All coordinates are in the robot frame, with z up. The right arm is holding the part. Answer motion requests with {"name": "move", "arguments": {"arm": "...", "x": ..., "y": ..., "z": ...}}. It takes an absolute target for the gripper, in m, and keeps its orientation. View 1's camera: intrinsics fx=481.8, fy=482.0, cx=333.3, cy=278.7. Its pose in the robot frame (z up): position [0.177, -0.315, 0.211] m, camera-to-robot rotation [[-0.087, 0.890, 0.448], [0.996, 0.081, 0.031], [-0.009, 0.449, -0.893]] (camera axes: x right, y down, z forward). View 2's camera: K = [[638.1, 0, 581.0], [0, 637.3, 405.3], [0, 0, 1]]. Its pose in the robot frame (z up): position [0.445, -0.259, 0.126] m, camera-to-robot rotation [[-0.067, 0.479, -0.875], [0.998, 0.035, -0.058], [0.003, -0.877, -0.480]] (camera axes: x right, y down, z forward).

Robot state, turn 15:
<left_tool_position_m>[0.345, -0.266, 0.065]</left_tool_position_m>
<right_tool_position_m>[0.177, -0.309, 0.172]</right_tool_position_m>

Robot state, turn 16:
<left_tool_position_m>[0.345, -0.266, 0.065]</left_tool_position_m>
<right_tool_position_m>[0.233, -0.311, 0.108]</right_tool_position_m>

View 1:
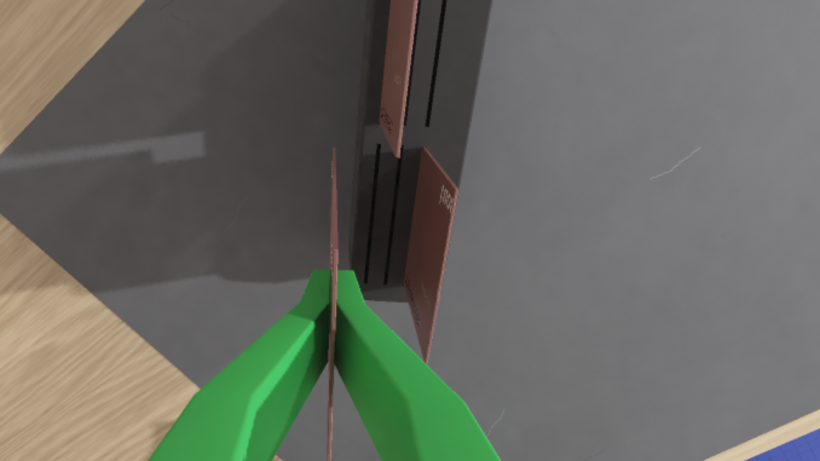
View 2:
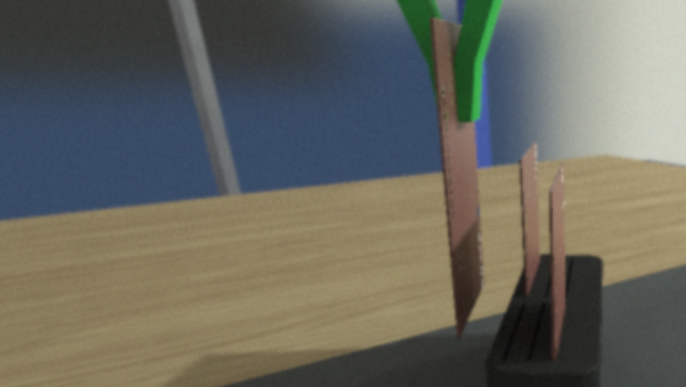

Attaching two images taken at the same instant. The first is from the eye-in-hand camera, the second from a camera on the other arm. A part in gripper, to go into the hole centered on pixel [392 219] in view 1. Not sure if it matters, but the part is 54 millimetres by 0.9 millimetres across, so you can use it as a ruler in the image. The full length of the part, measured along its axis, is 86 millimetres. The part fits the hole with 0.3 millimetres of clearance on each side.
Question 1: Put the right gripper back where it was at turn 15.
{"name": "move", "arguments": {"arm": "right", "x": 0.177, "y": -0.309, "z": 0.172}}
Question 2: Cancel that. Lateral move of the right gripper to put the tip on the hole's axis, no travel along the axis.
{"name": "move", "arguments": {"arm": "right", "x": 0.232, "y": -0.288, "z": 0.108}}
